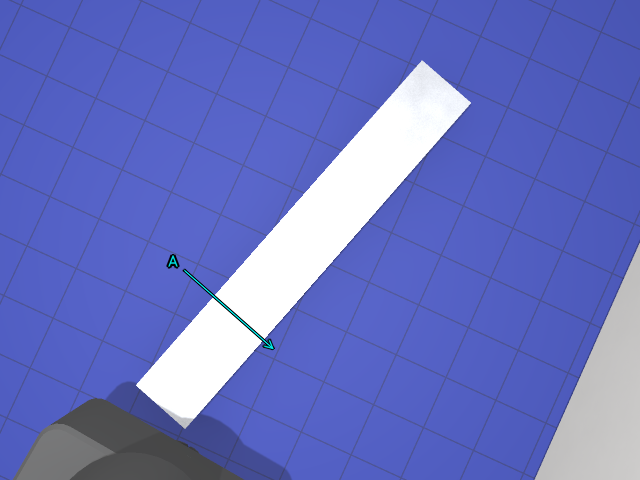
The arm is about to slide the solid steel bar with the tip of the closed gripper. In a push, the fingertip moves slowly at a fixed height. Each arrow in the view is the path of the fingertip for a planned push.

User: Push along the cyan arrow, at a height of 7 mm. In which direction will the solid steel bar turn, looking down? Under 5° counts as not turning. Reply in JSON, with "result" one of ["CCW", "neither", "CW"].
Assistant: {"result": "CCW"}

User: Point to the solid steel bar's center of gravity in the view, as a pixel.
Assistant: [304, 243]
